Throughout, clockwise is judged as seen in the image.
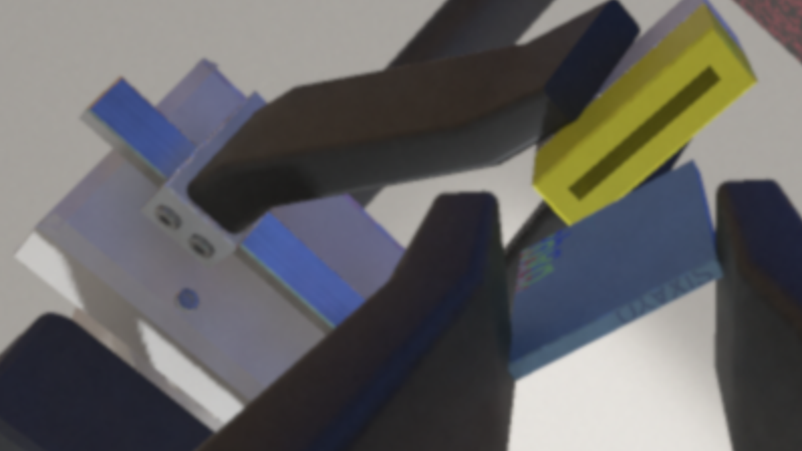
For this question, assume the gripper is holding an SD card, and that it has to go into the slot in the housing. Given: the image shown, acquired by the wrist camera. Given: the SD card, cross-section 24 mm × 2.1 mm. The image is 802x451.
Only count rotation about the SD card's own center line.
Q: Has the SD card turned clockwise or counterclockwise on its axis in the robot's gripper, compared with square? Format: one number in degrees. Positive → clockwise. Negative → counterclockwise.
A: -27

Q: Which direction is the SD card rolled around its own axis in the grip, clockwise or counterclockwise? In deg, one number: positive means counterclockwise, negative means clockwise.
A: 27

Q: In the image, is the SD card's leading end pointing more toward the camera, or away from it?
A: away
